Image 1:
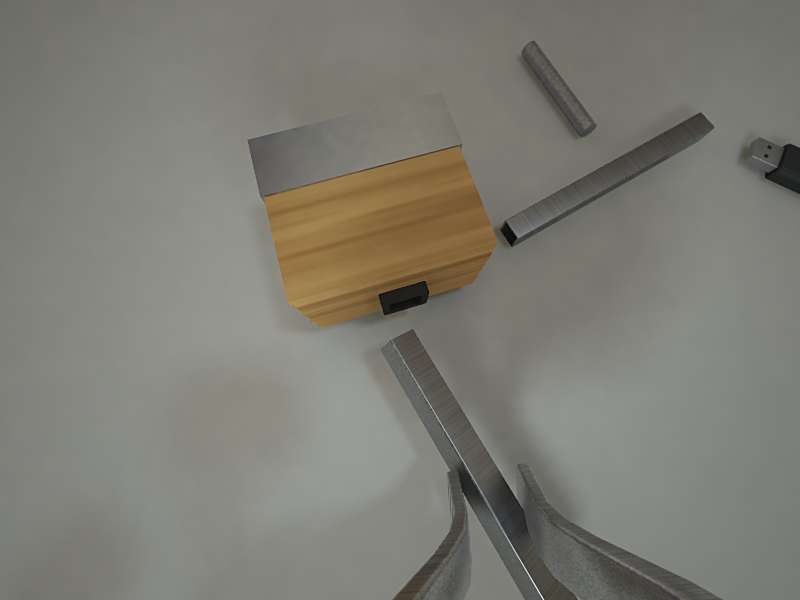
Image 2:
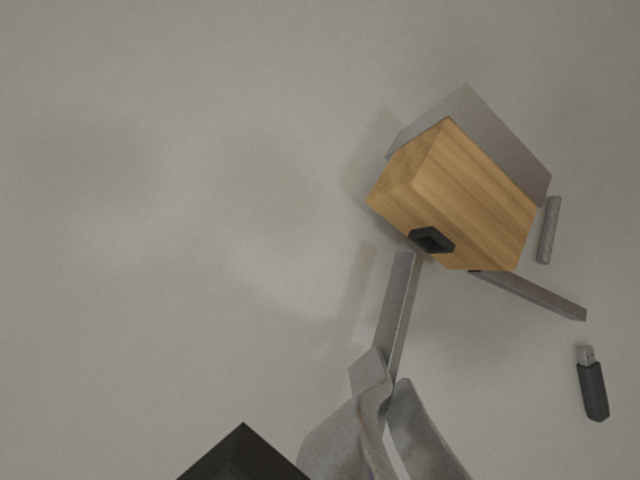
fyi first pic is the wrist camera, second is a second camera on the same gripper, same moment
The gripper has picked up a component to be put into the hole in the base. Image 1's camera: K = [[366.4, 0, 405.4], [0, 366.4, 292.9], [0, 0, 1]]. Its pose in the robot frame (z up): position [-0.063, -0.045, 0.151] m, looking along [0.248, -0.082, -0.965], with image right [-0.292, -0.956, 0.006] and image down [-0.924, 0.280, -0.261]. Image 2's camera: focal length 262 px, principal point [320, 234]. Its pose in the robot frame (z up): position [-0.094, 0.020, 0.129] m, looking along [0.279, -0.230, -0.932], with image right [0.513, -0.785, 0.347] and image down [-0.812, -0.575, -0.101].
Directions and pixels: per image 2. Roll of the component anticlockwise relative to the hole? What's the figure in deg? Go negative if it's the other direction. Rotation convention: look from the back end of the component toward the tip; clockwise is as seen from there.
-27
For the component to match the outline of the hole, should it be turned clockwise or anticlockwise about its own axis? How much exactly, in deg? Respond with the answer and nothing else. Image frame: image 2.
Anticlockwise, 27°
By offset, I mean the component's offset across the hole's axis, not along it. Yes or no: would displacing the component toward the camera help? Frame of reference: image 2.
No
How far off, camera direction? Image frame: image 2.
3.5 mm too close to the camera.
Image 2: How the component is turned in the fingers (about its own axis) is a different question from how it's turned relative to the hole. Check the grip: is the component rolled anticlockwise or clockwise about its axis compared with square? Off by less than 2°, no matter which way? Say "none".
Clockwise
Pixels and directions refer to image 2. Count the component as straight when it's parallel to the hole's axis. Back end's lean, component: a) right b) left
a
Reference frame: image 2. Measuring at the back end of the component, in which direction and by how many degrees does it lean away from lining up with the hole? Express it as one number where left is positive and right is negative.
-12°
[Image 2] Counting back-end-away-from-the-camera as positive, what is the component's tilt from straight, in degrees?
8 degrees
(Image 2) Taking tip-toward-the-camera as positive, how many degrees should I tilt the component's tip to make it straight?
-8 degrees
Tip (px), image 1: [396, 339]
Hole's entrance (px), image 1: [405, 304]
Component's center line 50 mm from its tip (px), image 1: [478, 478]
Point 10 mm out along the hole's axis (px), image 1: [414, 331]
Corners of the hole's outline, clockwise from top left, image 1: [389, 305], [421, 295], [420, 303], [390, 312]
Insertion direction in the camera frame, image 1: [-0.29, -0.92, 0.25]
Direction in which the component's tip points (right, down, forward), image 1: [-0.51, -0.83, 0.23]
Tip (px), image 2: [409, 255]
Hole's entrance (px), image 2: [429, 244]
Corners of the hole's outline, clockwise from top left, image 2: [413, 238], [429, 236], [445, 250], [428, 251]
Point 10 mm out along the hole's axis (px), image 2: [420, 261]
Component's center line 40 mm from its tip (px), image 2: [389, 340]
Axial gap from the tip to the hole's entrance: 10.9 mm
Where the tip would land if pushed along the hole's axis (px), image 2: [419, 236]
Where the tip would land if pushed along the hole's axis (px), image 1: [387, 309]
